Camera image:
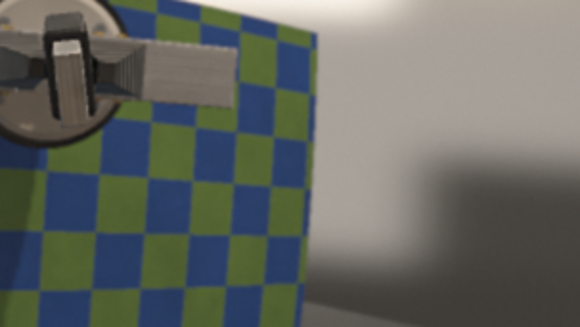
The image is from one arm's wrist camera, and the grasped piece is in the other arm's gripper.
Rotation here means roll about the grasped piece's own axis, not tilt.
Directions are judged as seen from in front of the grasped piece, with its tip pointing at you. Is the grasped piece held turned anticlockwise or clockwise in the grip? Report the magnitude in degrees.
Anticlockwise, 11°
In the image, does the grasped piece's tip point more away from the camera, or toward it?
Toward
